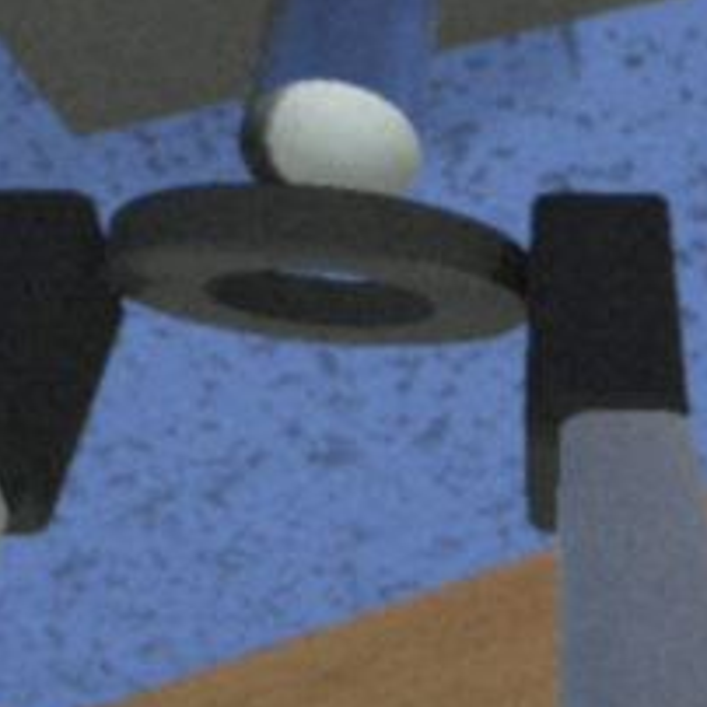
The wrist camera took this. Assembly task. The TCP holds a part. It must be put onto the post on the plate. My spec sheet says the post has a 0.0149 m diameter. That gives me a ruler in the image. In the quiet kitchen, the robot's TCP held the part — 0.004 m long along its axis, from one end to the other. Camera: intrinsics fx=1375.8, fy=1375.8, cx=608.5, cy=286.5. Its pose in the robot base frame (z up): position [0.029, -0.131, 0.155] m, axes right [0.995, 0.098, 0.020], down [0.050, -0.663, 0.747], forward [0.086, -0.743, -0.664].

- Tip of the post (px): (329, 151)
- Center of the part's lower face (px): (326, 249)
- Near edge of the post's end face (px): (340, 83)
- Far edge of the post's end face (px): (320, 213)
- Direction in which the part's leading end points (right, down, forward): [0.05, -0.97, 0.26]
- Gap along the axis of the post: 11.0 mm
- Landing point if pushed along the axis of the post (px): (342, 150)
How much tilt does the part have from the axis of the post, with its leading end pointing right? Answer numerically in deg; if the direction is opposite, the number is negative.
-3
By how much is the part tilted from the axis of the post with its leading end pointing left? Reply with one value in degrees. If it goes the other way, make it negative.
3
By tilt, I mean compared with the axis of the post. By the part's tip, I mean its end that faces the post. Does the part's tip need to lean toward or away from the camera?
It needs to lean away from the camera.
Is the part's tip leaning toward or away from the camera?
It's leaning toward the camera.
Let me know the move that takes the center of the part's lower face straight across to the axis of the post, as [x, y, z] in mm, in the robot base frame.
[-1.0, -0.1, 0.0]
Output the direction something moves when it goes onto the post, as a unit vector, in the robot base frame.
[0.00, 0.00, -1.00]
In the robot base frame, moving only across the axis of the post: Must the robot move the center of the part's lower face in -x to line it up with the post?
Yes
